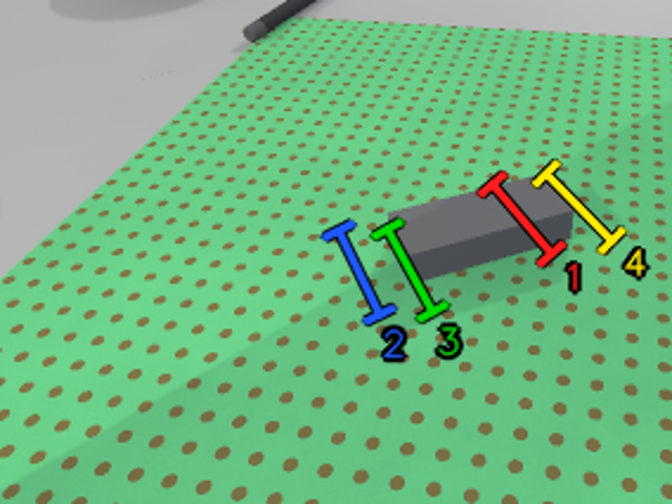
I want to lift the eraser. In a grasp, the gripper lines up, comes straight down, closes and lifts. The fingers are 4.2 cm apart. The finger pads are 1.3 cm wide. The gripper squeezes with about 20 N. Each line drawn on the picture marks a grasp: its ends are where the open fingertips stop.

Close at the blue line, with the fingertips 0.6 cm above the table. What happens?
The fingers miss it, and close on air.
